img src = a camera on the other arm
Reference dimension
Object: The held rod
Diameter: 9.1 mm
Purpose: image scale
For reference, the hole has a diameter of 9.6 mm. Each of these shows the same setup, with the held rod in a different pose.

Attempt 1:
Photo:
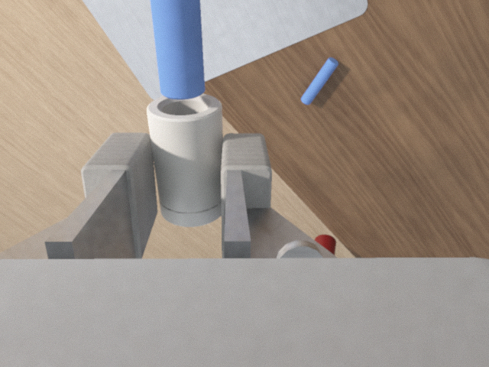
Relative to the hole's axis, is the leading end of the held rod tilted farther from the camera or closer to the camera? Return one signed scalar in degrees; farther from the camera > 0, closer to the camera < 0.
0

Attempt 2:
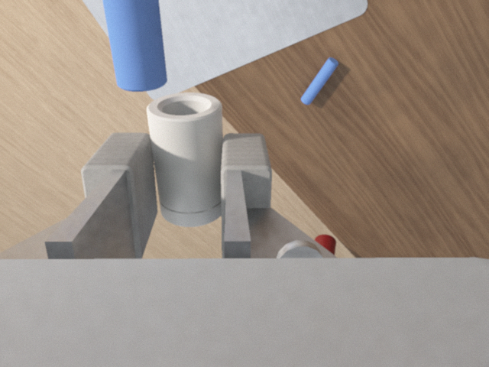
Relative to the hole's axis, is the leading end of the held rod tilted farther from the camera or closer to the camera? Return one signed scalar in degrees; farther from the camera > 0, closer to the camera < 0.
0

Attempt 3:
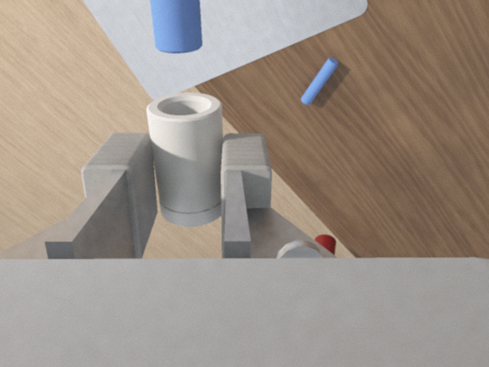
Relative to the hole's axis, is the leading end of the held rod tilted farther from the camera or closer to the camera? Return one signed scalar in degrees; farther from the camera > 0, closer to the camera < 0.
0

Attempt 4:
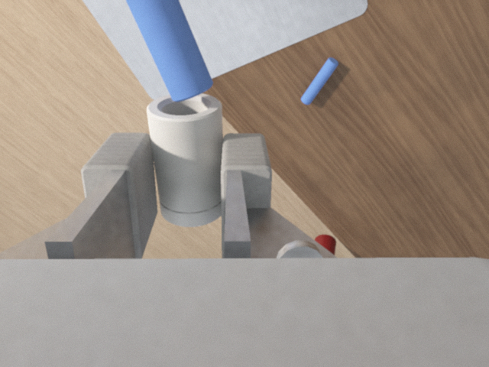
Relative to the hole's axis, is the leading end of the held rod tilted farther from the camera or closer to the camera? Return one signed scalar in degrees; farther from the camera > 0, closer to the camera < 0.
-9

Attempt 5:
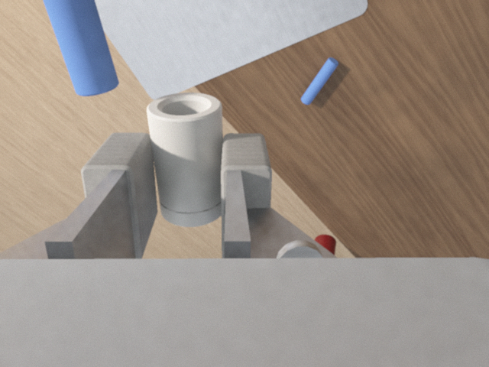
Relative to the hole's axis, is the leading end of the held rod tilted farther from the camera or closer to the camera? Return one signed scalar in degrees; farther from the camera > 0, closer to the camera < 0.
-3

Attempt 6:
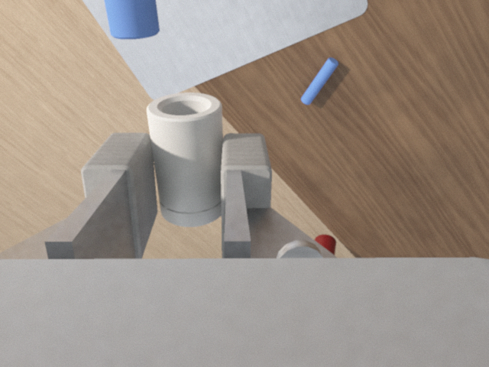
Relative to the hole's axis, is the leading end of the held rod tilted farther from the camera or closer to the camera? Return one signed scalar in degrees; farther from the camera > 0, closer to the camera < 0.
-1

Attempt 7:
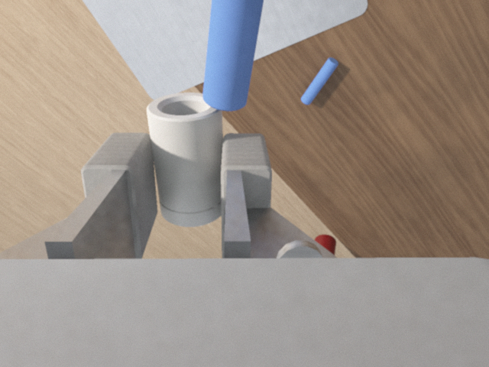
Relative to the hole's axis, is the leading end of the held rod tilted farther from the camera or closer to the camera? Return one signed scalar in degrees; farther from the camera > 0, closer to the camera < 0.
8
